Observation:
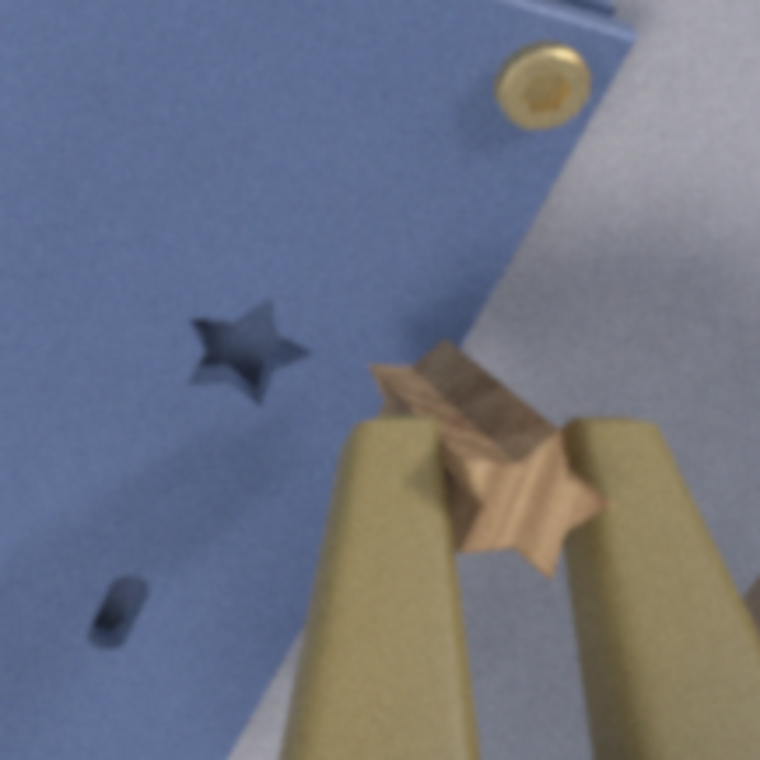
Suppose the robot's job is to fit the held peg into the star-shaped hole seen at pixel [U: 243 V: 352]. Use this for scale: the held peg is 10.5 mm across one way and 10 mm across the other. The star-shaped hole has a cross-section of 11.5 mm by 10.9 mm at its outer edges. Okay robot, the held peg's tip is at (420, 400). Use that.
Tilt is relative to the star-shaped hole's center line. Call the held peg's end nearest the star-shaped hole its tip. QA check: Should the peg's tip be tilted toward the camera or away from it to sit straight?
The tip should be tilted 19° toward the camera.
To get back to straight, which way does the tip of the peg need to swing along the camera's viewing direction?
Toward the camera
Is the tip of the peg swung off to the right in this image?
No.
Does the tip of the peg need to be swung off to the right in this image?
Yes.
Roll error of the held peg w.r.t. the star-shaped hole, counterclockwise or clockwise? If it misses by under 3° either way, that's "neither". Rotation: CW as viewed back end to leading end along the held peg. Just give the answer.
neither
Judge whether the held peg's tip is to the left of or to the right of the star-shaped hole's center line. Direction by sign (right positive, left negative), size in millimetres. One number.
+13.0
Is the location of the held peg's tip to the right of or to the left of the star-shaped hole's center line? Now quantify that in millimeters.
Right, 13.0 mm
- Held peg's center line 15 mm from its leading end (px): (475, 453)
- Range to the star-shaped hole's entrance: 14.5 cm
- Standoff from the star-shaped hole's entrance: 7.8 mm
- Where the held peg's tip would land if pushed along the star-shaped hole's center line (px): (402, 347)
